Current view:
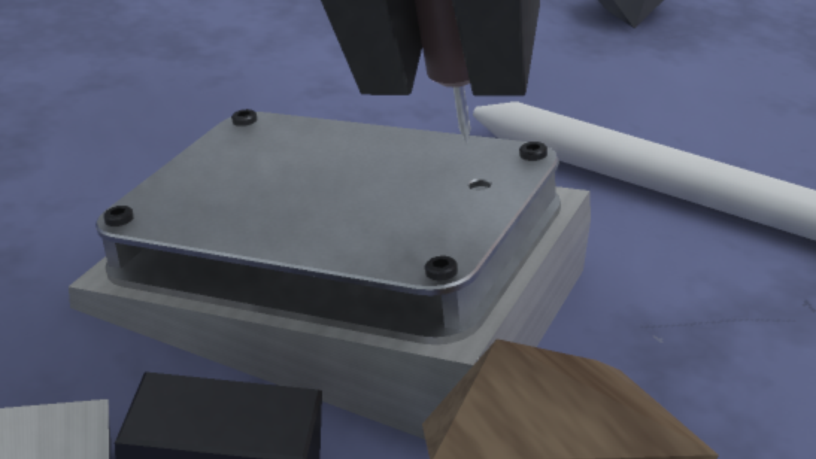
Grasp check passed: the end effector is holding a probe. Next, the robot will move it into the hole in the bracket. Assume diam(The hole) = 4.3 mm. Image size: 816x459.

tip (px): [467, 143]
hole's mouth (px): [479, 184]
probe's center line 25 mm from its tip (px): [449, 26]
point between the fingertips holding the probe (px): [451, 47]
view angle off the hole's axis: 62 degrees
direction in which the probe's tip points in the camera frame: [0.14, 0.87, 0.48]
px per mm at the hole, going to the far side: 2.4
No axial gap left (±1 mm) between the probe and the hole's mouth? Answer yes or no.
no
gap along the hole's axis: 8 mm
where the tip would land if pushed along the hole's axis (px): [470, 181]
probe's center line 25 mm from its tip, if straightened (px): [456, 20]
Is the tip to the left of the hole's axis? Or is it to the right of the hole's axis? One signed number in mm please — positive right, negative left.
-2
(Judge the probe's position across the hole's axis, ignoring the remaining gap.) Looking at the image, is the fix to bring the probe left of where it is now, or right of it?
The fix is to bring it right.
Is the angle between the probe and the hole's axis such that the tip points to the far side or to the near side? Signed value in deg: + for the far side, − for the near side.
5
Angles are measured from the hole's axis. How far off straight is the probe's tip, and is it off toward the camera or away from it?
5°, away from the camera
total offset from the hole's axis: 2 mm
